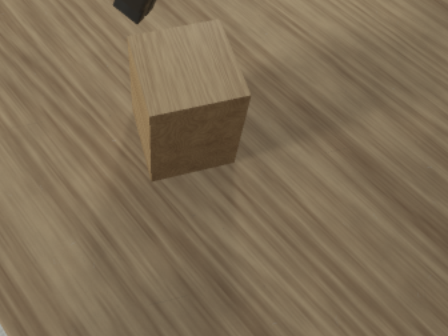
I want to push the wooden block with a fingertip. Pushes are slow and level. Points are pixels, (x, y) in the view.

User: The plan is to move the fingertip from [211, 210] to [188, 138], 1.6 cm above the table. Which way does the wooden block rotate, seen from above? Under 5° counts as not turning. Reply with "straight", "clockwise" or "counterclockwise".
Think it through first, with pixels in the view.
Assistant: In the view, it goes mostly up.
The center of mass is at [184, 103]. Projected to the push's height, it's at [182, 124].
The push's line passes through the center of mass.
Pushing up, through the center of mass, slides it with almost no turn.
Answer: straight
